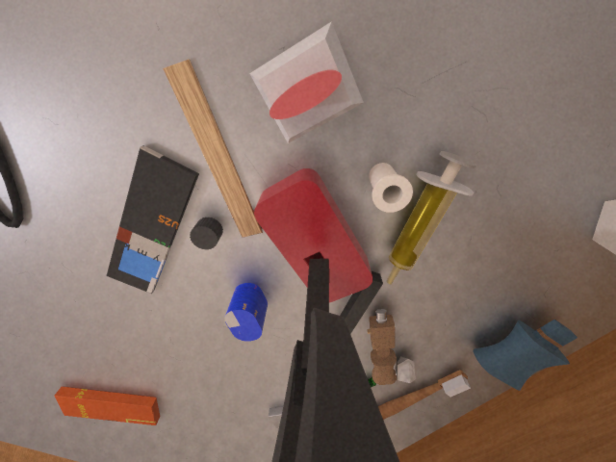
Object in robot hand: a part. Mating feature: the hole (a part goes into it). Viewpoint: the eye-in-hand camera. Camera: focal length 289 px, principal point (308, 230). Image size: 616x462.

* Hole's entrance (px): (316, 262)
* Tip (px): (319, 264)
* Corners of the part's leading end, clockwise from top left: (309, 258), (328, 258), (329, 270), (310, 270)
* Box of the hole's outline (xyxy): [304, 252, 328, 271]
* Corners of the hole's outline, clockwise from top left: (304, 259), (319, 252), (328, 264), (312, 271)
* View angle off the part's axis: 51°
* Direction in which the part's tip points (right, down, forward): [0.06, -0.70, 0.71]
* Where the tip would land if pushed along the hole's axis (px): (319, 251)
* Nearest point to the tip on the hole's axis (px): (316, 276)

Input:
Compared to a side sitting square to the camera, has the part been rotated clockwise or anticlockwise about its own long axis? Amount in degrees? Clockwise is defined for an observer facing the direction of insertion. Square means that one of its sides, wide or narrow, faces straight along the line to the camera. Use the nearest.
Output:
5° anticlockwise

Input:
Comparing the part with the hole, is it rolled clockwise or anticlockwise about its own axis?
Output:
Clockwise

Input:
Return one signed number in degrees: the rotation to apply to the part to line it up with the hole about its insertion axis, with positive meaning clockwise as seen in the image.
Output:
-26

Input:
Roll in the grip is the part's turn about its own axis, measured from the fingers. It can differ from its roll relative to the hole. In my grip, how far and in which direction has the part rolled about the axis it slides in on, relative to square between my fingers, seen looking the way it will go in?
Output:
26° counterclockwise

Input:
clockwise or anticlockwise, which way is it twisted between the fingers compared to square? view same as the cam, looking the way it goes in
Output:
anticlockwise

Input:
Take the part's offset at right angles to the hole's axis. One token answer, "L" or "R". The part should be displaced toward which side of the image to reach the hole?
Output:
L

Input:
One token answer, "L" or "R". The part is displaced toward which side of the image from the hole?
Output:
R

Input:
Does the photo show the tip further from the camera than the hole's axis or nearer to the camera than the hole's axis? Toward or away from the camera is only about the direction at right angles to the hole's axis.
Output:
Nearer

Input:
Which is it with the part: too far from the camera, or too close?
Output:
Too close to the camera, 9 mm.

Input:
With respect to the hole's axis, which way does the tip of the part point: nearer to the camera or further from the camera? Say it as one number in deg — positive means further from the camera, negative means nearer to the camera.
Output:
-14
